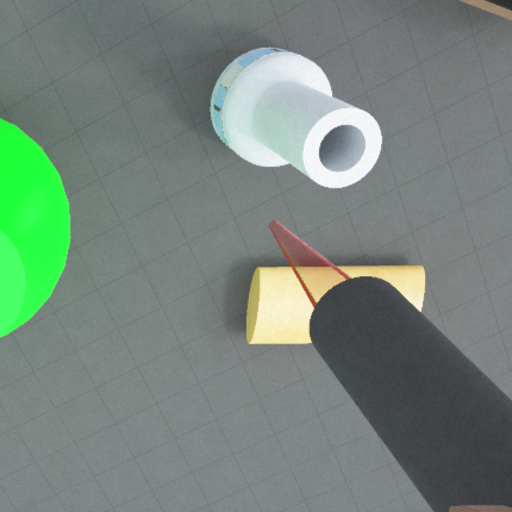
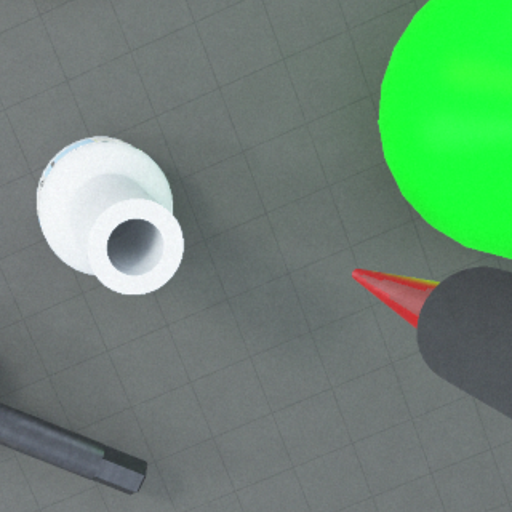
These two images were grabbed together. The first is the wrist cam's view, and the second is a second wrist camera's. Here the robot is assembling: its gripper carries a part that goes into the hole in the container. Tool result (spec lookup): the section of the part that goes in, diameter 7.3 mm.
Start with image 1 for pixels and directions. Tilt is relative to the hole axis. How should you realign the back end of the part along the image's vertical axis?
Tilt it up
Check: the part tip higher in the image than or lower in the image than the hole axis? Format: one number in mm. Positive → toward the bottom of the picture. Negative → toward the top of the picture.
4.8
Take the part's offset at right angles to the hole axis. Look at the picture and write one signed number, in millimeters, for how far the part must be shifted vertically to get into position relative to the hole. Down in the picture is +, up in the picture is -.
-4.8 mm
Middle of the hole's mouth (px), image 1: (342, 148)
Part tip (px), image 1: (273, 224)
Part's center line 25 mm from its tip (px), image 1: (321, 280)
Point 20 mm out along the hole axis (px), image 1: (380, 170)
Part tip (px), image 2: (357, 274)
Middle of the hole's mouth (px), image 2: (135, 247)
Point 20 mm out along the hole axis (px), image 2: (152, 269)
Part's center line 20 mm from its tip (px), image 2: (410, 297)
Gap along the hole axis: 38.2 mm
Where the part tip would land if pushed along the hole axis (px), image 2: (286, 230)
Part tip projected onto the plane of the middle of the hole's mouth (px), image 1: (220, 173)
